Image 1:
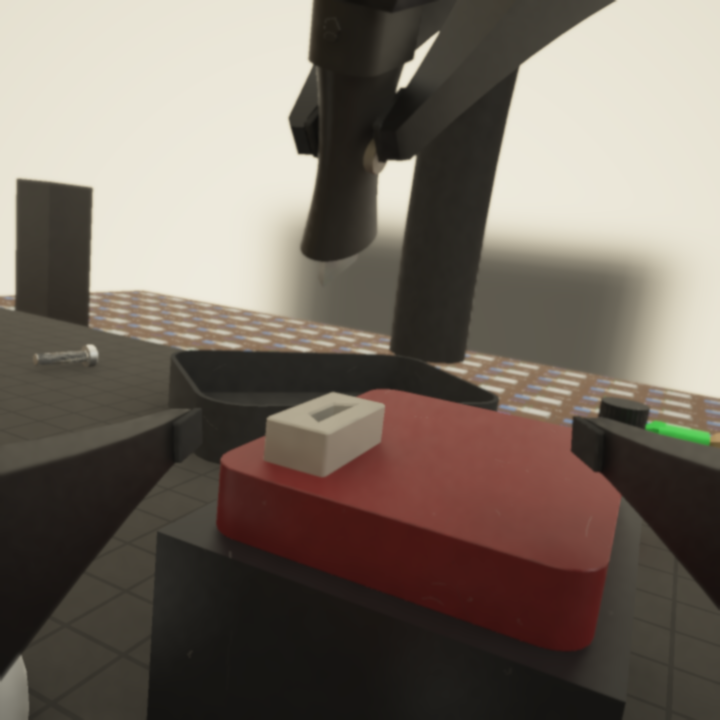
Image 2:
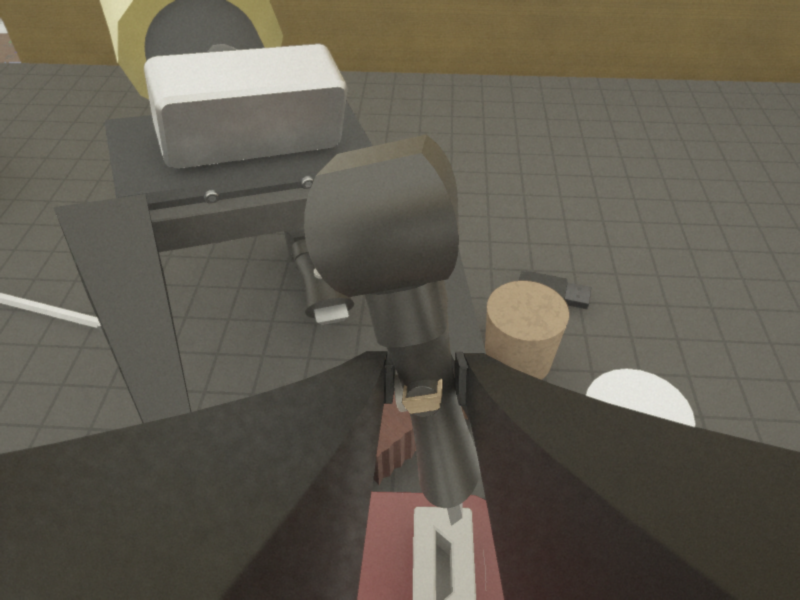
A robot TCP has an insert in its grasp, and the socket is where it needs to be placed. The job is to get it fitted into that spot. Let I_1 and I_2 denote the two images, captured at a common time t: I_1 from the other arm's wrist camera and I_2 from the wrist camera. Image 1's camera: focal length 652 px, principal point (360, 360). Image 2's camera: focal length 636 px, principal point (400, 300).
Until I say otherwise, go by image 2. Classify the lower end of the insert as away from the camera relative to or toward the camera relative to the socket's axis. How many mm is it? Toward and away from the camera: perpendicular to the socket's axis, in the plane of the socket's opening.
away, 2.0 mm

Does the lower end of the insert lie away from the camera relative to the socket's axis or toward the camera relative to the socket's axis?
away

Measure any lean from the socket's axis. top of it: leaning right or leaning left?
left

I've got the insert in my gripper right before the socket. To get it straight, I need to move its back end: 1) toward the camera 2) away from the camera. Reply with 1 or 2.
1

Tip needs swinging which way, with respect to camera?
Away from the camera.

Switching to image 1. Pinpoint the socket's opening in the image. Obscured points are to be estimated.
(330, 410)

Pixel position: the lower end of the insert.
(335, 271)

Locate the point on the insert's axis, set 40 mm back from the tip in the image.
(360, 76)

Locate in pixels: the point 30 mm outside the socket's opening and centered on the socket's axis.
(344, 276)

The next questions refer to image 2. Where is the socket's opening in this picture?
(443, 566)

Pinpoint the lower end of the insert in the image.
(457, 501)

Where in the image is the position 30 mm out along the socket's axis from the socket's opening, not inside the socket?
(450, 511)

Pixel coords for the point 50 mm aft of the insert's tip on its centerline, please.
(405, 283)

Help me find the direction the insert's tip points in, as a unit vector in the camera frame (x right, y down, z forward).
[0.22, 0.91, 0.36]

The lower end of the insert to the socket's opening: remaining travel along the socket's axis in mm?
30.8 mm

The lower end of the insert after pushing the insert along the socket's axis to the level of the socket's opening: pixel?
(449, 558)

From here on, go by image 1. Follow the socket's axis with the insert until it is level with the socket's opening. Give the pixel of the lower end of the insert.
(321, 410)
